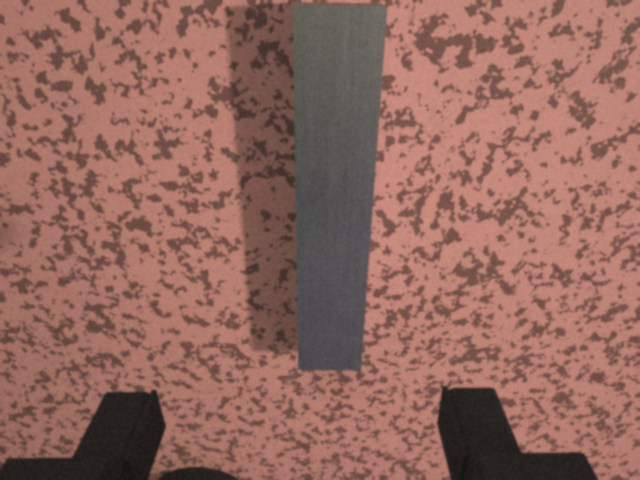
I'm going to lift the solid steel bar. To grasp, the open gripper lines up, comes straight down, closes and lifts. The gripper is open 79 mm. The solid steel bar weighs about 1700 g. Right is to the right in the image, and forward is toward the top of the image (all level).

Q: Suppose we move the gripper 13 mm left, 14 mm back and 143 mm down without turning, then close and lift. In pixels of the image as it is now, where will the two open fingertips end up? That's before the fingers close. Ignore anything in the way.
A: (217, 221) and (358, 218)

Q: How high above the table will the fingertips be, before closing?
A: 16 mm

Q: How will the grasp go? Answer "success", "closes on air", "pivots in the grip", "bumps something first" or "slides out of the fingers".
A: bumps something first

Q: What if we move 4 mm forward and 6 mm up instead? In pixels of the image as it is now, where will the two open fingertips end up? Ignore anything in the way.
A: (152, 416) and (446, 412)

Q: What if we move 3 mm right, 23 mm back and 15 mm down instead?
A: (193, 420) and (429, 417)

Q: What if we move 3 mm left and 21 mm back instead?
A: (162, 454) and (420, 452)
